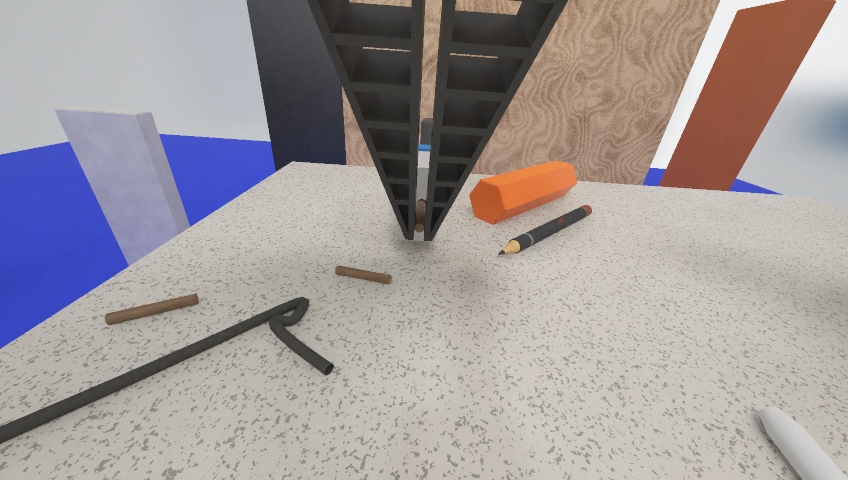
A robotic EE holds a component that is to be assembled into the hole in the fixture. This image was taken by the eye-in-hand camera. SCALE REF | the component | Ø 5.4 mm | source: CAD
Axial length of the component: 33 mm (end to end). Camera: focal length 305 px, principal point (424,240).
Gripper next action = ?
It's lined up and straight, so push it straight in.
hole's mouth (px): (421,204)
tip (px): (420,204)
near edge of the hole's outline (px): (421,199)
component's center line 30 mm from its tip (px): (419,225)
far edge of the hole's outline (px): (421,208)
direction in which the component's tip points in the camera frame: [0.01, -0.48, 0.88]
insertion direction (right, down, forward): [0.01, -0.48, 0.88]
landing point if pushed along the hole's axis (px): (420,204)
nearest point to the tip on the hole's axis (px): (421,204)
